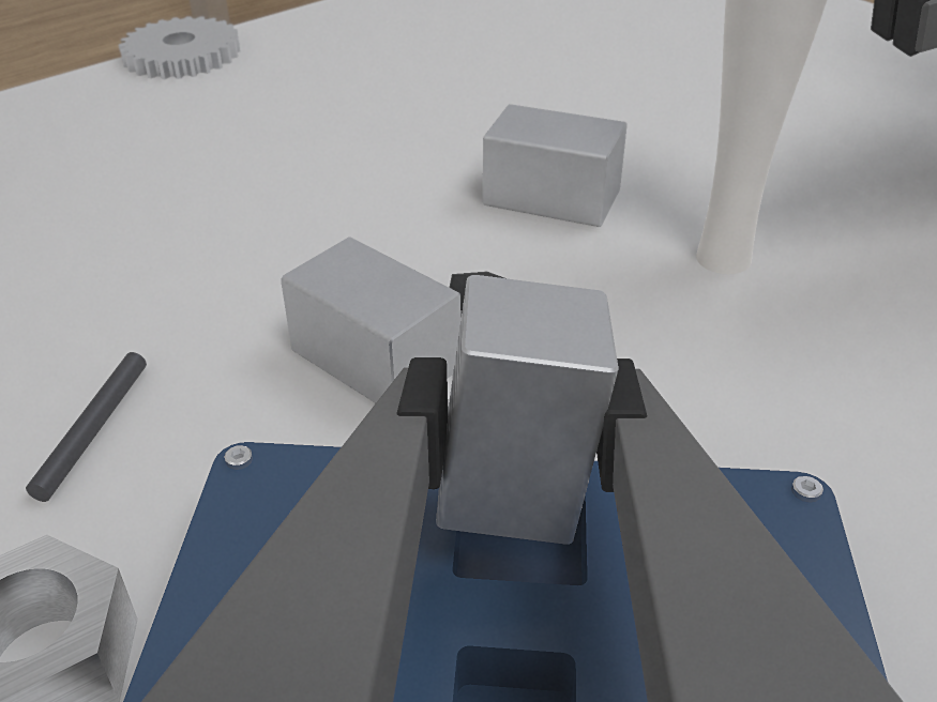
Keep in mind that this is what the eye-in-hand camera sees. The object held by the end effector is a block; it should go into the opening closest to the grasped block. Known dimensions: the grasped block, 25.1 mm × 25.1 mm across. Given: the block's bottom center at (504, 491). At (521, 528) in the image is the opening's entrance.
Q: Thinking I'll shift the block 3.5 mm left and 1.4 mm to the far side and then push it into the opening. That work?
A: Not yet. That move goes the wrong way. Swing the block's back end 7.1° left and 6.0° to the near side, pivoting on its bottom. Shift the block 3.5 mm right and 1.4 mm to the far side. Then guide it straight in.

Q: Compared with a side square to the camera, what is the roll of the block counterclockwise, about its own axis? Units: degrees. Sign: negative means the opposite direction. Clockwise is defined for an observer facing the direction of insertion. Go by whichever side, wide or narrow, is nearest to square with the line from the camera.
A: 7.3

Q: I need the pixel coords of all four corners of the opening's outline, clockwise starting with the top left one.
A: (462, 477), (585, 484), (587, 586), (451, 577)

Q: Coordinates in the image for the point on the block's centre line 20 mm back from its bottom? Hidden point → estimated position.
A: (520, 408)

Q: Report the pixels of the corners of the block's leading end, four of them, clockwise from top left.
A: (445, 442), (564, 457), (570, 544), (437, 528)

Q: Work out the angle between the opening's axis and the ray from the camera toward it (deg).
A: 39.7

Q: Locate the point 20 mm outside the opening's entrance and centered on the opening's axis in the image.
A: (524, 459)

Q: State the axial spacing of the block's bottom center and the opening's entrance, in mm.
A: 12.4

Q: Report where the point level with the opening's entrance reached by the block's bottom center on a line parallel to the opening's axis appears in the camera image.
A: (503, 533)
